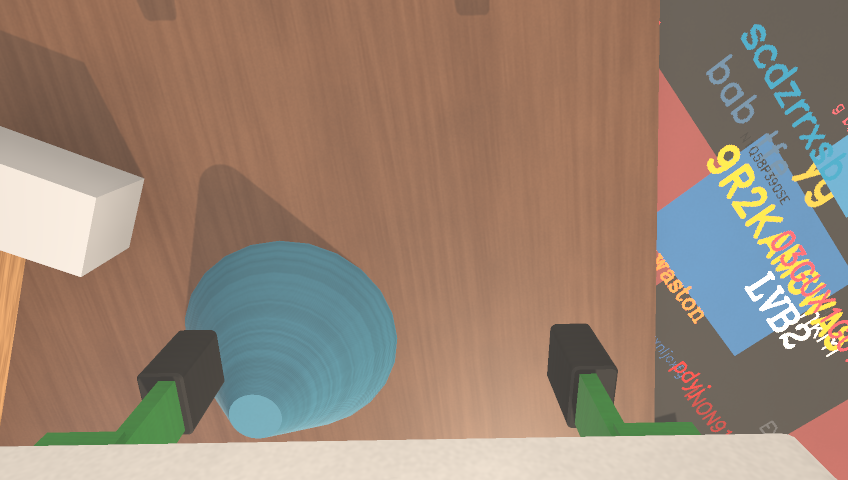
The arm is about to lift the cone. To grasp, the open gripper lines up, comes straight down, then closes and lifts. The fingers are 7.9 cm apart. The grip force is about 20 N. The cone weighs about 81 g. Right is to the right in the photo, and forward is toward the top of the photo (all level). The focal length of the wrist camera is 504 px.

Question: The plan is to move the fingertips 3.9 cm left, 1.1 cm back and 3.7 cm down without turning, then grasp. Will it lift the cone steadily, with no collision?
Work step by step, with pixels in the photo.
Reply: Open fingertips: (148, 323) and (396, 319)
Their height above the table: 2.5 cm
Way in: clear.
The fingers overlap it by 0.9 cm from their tips.
They meet a corner or a slope.
That's too steep for friction to hold.
Answer: No

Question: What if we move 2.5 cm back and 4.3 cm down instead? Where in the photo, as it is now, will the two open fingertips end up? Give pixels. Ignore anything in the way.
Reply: (278, 352) and (511, 348)

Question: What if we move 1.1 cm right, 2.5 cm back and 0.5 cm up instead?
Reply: (271, 457) and (589, 452)

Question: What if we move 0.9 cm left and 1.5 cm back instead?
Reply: (195, 408) and (509, 403)
